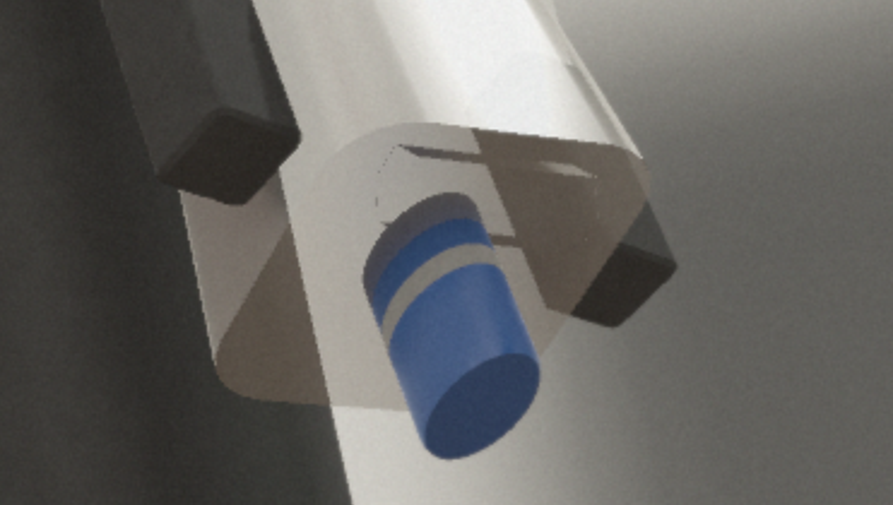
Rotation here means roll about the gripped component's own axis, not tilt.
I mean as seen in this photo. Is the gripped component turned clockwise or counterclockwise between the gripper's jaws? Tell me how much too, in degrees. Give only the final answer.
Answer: counterclockwise, 13 degrees
